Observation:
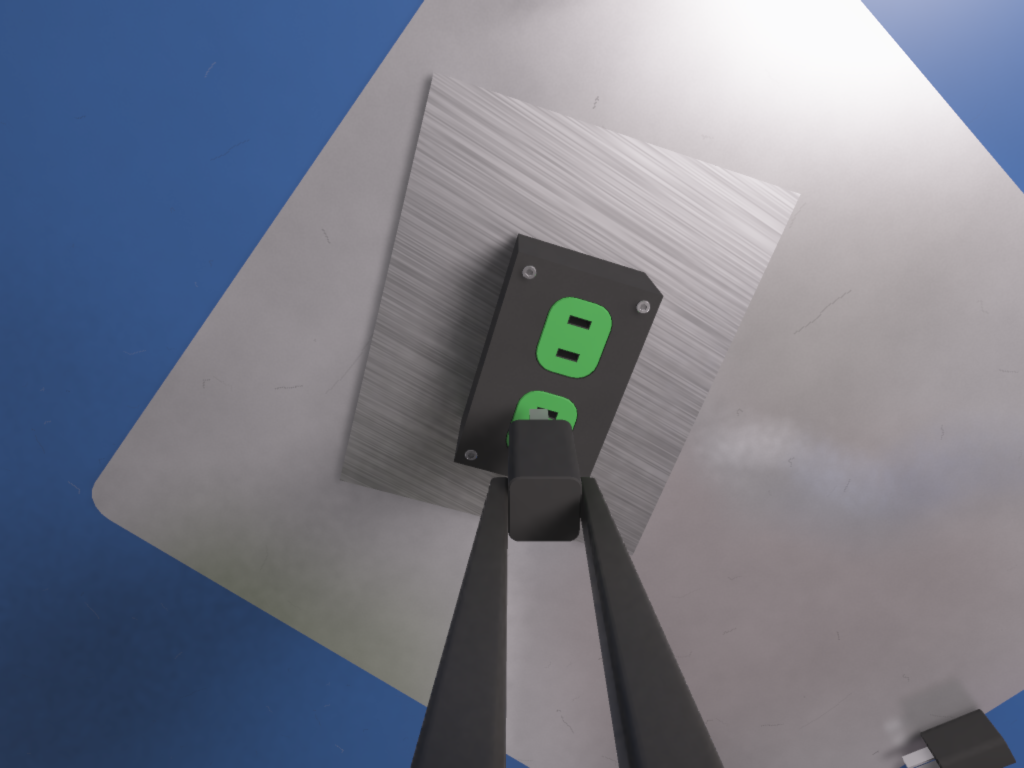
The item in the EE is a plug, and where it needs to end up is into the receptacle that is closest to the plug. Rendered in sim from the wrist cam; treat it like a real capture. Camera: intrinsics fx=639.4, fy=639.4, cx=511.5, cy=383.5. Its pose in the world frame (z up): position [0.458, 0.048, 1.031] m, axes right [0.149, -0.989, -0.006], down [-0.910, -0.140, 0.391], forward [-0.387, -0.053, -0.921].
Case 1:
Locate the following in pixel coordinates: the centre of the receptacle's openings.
[541, 428]
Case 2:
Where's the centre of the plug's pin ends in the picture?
[538, 426]
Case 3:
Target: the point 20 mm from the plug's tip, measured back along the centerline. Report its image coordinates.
[540, 456]
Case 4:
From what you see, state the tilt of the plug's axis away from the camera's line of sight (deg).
29
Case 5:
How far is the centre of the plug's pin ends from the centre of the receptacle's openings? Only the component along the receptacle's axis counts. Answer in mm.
11.4 mm
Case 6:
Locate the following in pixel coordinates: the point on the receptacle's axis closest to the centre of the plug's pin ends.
[542, 442]
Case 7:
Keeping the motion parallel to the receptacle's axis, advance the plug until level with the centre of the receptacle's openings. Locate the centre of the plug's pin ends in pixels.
[537, 412]
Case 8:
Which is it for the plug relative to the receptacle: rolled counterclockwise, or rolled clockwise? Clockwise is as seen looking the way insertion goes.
Counterclockwise
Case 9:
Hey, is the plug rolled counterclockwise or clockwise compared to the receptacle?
Counterclockwise
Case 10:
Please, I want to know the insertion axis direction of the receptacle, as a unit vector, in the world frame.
[0.00, 0.00, -1.00]
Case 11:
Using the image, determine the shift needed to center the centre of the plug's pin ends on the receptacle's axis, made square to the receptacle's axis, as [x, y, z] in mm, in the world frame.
[-6.1, -2.6, 0.0]
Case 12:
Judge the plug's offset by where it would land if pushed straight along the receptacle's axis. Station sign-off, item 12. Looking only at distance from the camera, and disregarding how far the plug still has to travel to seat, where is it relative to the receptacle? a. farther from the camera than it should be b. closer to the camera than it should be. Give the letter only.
b
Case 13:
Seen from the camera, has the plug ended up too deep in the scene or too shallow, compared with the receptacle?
Too shallow
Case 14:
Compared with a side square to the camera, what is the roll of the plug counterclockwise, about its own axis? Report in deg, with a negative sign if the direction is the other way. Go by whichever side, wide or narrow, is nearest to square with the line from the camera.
-5
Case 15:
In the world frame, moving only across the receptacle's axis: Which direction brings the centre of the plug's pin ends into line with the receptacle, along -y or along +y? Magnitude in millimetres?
2.6 mm -y
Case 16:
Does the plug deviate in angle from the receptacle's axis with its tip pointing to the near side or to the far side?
Near side
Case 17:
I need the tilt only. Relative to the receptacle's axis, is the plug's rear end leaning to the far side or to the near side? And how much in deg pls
2° to the far side
